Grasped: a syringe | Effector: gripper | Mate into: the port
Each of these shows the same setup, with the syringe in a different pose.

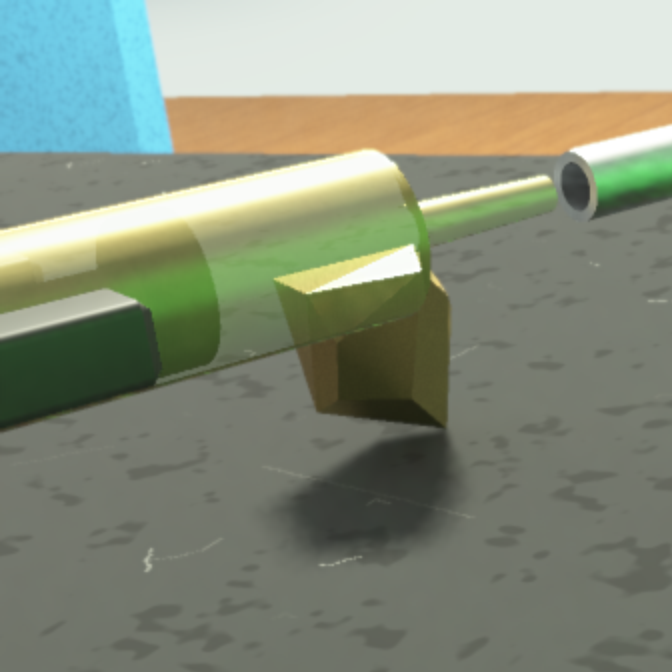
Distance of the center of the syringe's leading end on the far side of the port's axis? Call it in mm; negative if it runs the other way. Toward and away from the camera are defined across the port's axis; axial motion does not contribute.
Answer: 0.0
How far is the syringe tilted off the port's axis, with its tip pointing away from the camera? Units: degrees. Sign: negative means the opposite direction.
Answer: 0

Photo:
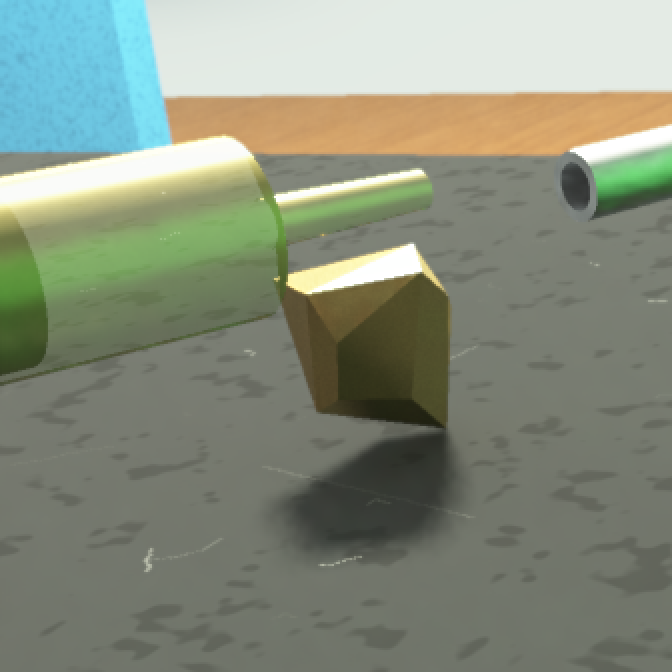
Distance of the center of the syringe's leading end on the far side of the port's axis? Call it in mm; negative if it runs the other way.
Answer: -4.8
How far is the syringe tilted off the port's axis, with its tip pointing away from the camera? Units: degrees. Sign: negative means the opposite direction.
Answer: +2

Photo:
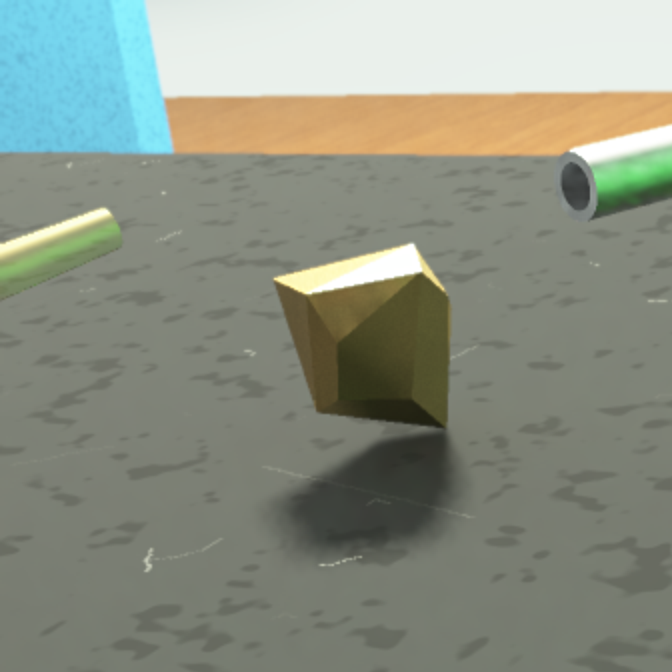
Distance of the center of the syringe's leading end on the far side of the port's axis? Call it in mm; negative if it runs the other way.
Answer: +0.6
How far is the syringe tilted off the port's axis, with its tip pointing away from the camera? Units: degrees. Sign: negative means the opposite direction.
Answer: +1

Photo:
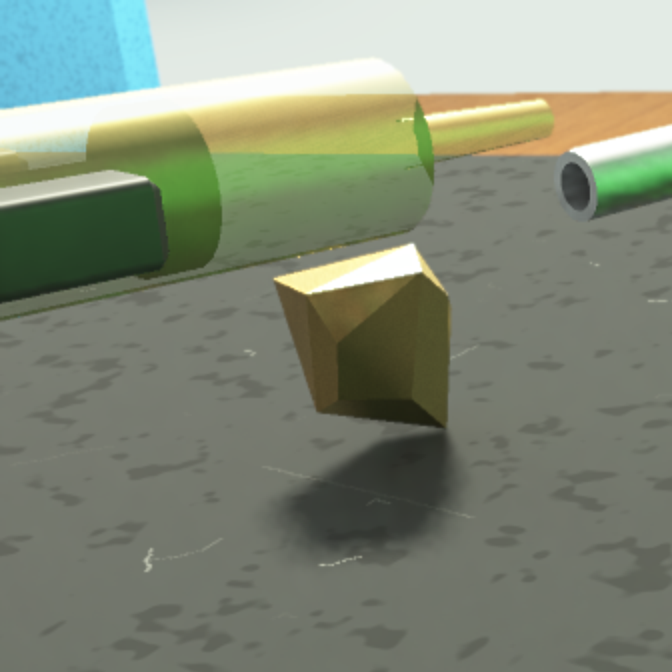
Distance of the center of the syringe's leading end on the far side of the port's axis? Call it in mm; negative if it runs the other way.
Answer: -3.5
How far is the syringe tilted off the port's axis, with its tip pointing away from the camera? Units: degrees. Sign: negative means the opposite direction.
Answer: +4

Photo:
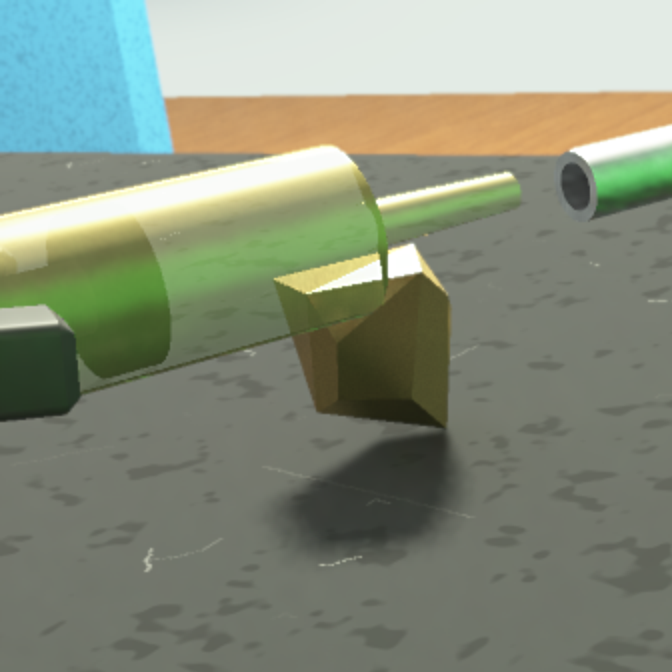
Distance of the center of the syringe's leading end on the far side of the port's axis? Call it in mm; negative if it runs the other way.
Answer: -0.3
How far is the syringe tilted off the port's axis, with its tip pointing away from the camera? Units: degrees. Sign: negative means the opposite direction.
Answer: 0
